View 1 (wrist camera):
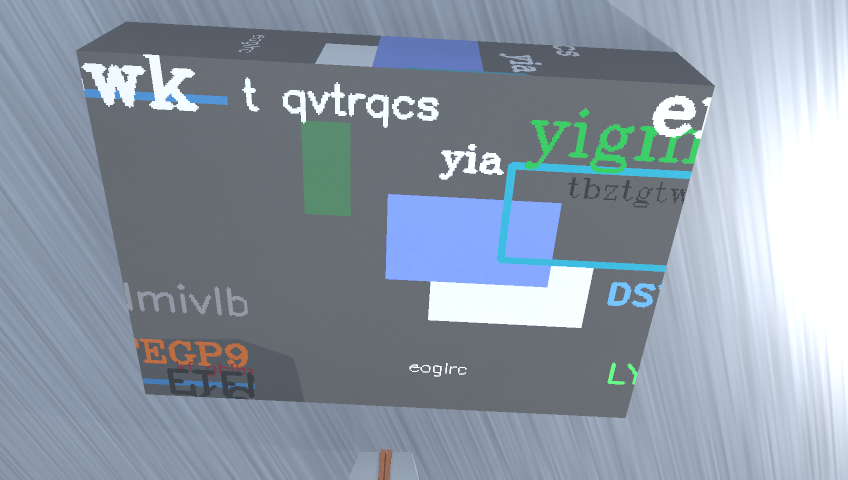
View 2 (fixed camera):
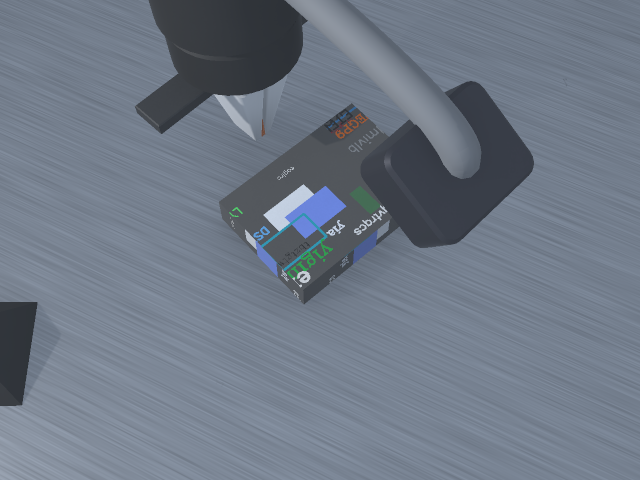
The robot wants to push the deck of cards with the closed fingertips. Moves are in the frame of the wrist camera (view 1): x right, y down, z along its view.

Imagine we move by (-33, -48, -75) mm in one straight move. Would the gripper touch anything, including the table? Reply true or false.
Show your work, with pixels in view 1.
Path of the gripper's tip: (387, 475) to (7, 247)
Height above the table: 9 mm to 50 mm
Nothing is in the way.
Answer: false
